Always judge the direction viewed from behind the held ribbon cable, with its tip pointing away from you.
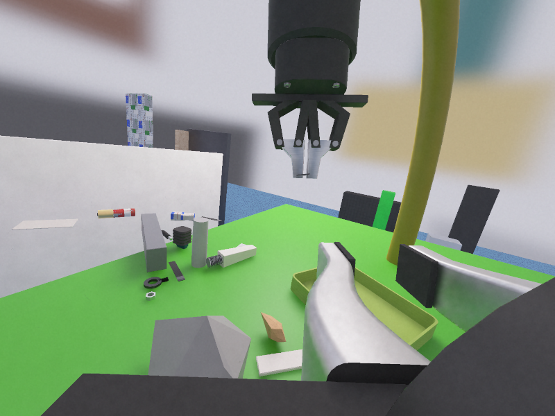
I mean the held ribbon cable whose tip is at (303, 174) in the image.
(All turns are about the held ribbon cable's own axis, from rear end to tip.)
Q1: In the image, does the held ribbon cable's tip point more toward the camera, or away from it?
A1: Toward
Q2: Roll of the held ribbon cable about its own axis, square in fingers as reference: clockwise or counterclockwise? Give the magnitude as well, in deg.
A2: Clockwise, 7.5°
